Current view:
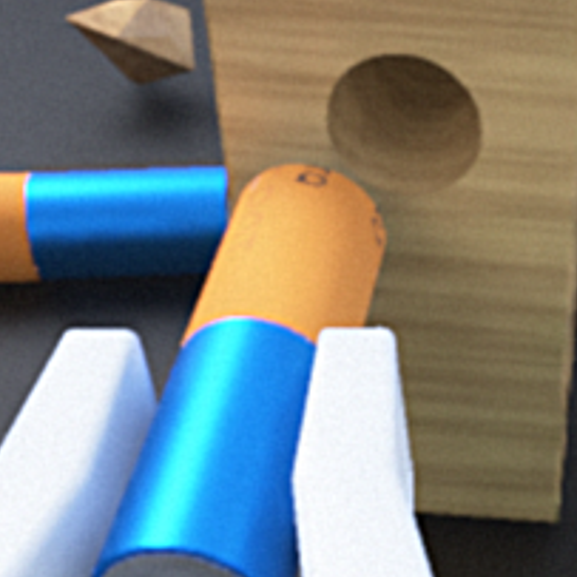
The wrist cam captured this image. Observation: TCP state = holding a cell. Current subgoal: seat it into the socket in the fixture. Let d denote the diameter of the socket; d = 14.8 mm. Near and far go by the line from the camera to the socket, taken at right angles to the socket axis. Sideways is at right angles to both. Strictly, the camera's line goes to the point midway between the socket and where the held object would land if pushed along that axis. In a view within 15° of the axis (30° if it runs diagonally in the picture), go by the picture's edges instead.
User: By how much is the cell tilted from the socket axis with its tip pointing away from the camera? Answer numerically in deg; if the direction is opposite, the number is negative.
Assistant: -1

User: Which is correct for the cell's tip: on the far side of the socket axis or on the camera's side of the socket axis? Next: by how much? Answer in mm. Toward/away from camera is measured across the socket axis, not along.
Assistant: Far side, 11.6 mm

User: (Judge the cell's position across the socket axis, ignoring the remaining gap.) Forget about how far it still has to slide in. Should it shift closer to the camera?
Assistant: Yes

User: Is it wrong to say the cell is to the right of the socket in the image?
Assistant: Yes

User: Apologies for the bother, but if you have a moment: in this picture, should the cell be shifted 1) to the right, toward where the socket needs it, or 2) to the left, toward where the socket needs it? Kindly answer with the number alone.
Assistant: 1
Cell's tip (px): (312, 226)
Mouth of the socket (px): (404, 126)
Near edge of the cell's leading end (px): (328, 167)
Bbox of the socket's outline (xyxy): [326, 53, 481, 194]
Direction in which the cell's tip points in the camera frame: [0.06, -0.72, 0.69]
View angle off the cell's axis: 37 degrees
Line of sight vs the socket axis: 31 degrees
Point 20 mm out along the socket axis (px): (372, 246)
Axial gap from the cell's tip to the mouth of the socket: 3.7 mm
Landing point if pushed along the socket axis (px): (318, 205)
